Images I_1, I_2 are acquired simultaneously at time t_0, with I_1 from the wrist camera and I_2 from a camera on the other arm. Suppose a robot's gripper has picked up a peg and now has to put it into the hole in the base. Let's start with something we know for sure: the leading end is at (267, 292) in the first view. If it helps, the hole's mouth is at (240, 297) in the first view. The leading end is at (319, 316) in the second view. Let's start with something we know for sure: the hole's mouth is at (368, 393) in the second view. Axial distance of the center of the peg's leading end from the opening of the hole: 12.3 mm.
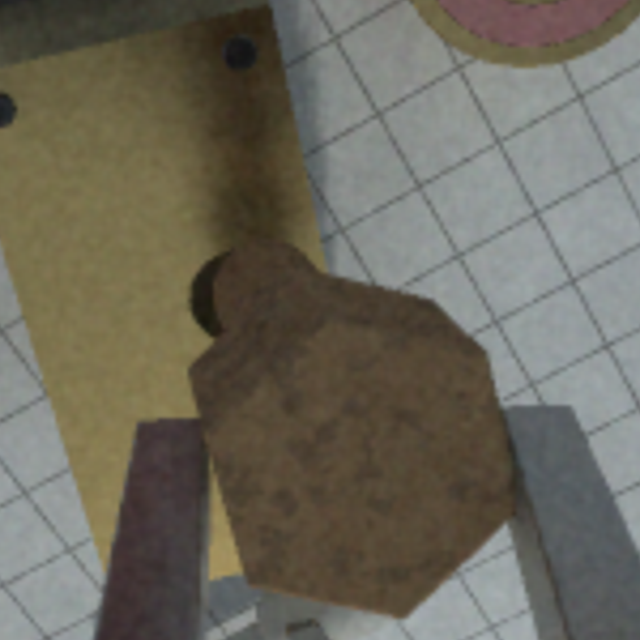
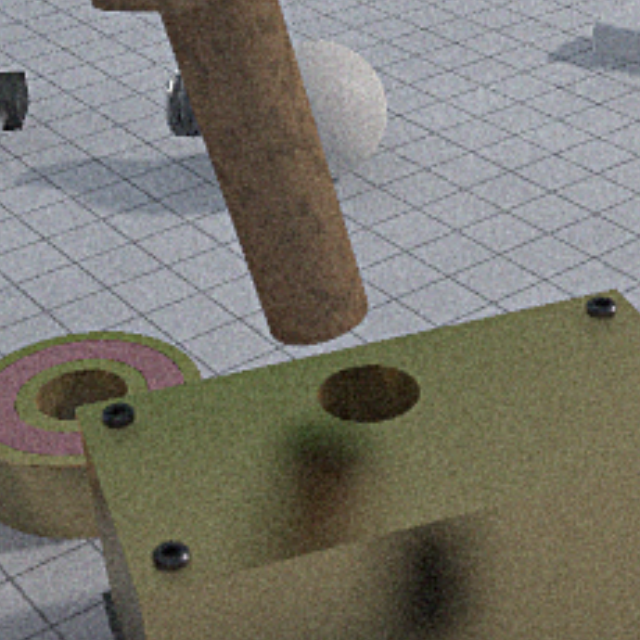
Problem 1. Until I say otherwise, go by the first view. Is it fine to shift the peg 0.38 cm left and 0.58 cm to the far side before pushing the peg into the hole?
No. Tilt the peg's rear end 4° left and 12° to the far side, pivoting on its leading end. Then make that move, and push it straight in.
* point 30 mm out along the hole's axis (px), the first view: (257, 395)
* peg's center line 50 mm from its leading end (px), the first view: (323, 395)
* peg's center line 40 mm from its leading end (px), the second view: (236, 58)
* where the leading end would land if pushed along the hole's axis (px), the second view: (324, 387)
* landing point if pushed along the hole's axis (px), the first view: (259, 257)
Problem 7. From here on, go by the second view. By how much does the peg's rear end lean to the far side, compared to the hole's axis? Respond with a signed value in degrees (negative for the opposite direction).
+1
